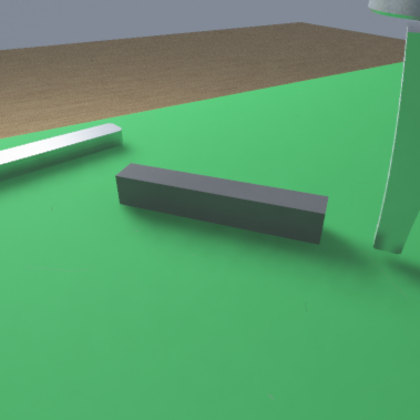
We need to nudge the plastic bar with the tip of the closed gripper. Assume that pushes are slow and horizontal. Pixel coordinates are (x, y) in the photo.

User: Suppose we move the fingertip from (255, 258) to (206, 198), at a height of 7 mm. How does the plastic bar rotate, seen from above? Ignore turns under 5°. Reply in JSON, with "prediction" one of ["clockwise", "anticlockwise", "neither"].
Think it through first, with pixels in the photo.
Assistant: In the photo, it goes mostly up.
The center of mass is at (217, 200). Projected to the push's height, it's at (217, 206).
The push's line passes through the center of mass.
Pushing up, through the center of mass, slides it with almost no turn.
Answer: {"prediction": "neither"}
